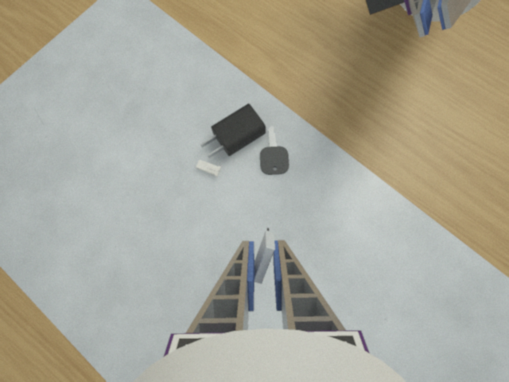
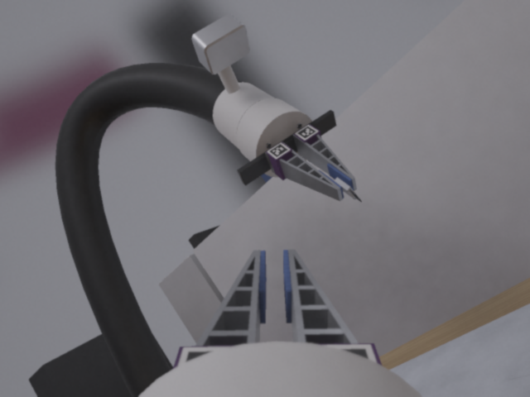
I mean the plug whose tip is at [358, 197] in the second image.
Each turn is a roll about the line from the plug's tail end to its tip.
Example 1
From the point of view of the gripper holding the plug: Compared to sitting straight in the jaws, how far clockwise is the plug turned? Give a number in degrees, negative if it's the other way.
+19

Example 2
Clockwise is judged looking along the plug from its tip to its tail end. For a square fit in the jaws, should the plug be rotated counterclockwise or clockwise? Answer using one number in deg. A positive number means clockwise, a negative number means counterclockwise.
+19

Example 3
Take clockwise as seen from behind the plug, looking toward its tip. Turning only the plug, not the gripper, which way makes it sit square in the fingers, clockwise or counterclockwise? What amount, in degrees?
19° counterclockwise

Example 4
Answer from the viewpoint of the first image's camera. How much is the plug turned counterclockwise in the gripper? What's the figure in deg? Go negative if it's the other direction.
-19
